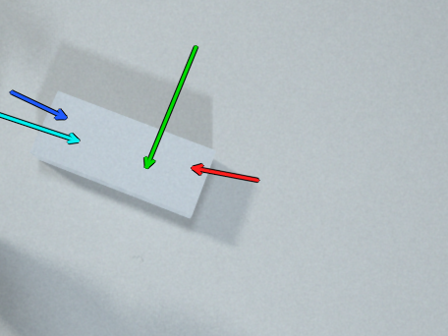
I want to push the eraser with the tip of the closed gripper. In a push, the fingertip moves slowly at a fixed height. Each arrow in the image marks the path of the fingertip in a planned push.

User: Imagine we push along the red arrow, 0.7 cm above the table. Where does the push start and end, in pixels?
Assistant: From [257, 180] to [193, 168]

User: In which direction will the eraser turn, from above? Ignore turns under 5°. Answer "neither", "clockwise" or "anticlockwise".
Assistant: neither
